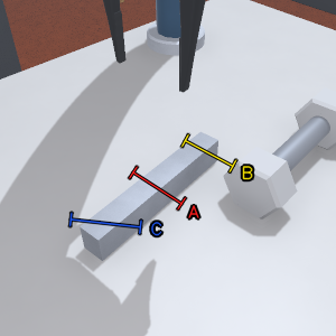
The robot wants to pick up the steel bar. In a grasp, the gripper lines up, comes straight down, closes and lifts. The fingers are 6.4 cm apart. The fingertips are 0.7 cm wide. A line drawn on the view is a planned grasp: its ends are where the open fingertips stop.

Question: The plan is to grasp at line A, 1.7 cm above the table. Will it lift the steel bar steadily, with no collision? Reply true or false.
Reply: true
